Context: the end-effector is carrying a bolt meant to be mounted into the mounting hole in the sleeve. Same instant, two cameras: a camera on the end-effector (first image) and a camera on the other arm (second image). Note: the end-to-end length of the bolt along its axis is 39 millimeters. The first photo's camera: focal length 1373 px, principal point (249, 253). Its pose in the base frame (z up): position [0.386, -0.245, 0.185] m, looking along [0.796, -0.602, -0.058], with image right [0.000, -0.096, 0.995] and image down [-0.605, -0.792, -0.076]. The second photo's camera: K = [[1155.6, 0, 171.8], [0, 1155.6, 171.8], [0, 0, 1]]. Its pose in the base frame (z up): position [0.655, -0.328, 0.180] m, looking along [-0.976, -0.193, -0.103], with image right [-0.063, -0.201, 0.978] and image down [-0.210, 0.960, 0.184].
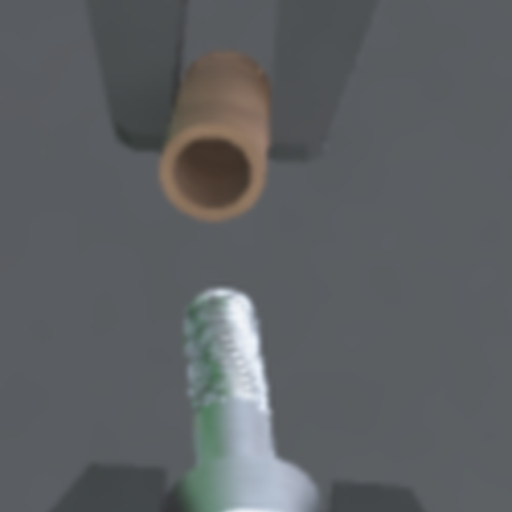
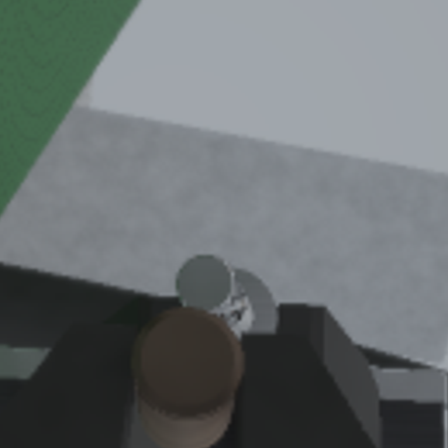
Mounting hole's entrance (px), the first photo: (212, 173)
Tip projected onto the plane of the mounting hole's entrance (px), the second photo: (205, 277)
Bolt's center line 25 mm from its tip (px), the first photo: (236, 471)
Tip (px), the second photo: (204, 283)
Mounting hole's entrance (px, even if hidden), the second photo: (184, 405)
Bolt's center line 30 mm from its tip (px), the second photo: (227, 314)
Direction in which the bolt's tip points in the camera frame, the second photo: [-0.14, -0.25, -0.96]
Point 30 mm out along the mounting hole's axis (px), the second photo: (182, 443)
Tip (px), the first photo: (219, 316)
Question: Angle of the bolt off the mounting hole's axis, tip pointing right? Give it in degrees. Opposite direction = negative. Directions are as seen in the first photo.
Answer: -8
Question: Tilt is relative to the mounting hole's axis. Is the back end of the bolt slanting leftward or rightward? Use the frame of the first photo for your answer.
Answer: It slants rightward.
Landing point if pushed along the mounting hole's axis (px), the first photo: (220, 305)
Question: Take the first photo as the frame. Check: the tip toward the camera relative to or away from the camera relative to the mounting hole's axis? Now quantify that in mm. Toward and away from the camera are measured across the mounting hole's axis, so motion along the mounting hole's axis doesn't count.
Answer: Away, 16.2 mm
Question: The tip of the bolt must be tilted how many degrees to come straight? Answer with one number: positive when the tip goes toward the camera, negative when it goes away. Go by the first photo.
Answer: -7°
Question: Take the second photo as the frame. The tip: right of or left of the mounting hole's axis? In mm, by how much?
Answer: Right, 2.7 mm
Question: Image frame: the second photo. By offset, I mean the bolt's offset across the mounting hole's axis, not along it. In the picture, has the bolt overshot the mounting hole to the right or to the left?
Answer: It has overshot to the right.
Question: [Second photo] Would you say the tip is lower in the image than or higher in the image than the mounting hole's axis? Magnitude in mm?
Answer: Higher, 16.3 mm
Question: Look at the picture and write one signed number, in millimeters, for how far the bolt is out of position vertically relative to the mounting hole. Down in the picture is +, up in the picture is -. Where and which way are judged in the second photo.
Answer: -16.3 mm
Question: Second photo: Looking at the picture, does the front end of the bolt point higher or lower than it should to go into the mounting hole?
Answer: lower
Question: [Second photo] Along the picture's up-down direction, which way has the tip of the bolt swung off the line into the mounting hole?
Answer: Downward
